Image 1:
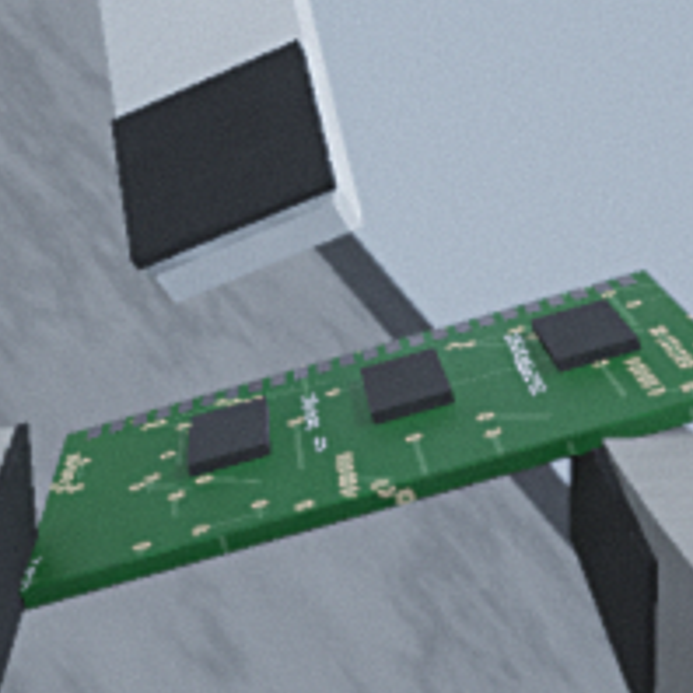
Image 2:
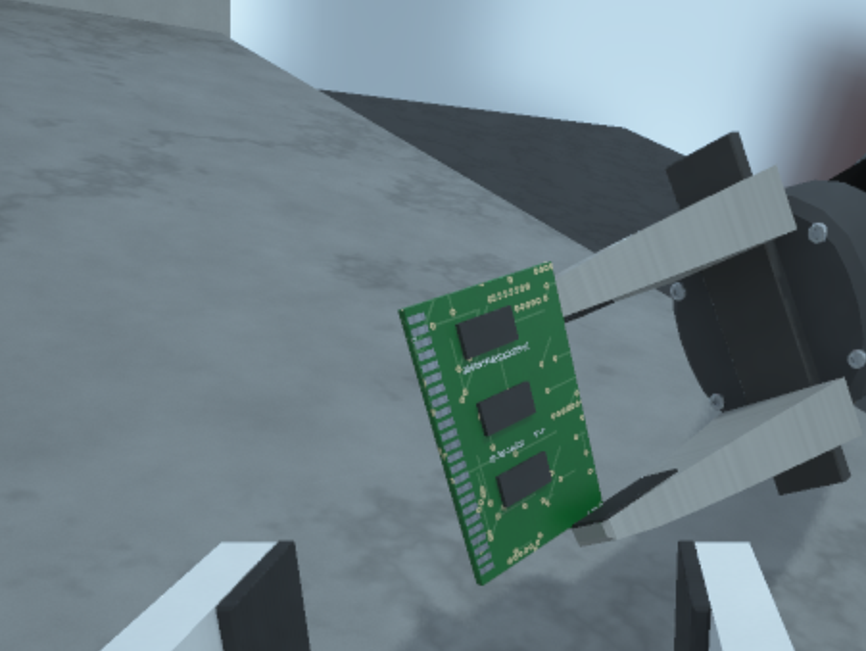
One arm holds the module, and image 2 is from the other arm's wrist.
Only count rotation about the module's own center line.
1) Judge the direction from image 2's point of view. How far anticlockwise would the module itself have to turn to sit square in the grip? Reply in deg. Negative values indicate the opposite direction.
14

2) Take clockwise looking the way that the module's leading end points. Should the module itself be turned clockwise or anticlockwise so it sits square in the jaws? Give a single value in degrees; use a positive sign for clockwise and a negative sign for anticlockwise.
14

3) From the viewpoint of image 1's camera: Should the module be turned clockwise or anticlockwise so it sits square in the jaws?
Clockwise
